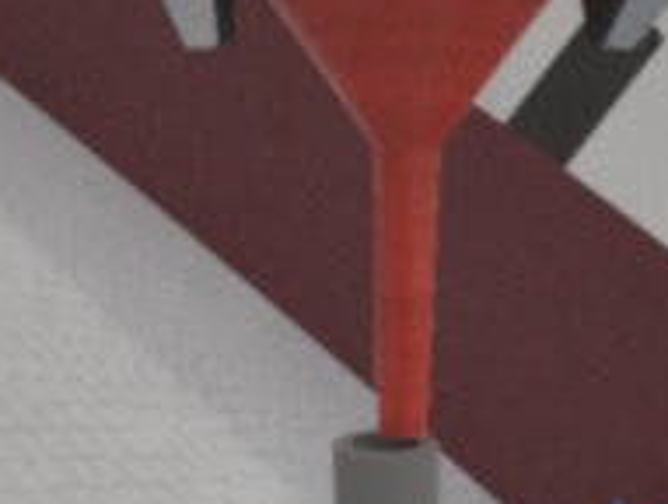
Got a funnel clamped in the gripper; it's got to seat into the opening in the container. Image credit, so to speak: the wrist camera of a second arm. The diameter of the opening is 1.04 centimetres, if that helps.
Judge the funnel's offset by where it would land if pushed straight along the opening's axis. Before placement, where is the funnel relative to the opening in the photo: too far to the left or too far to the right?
It's too far to the right.

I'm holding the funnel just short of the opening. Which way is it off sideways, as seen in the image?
Right.

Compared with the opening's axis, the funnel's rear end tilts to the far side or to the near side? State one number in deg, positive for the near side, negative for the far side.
-2

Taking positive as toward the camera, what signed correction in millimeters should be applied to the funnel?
+4 mm

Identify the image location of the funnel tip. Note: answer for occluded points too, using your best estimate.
(401, 432)

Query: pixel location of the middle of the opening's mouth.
(385, 441)

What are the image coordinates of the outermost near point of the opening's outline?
(385, 452)

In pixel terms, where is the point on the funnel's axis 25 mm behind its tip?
(404, 261)

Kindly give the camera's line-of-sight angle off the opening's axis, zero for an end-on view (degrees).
74

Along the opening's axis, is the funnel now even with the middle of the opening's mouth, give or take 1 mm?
Yes

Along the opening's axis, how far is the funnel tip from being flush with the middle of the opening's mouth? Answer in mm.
0 mm

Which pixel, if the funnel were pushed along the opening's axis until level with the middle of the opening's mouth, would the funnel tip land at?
(401, 434)
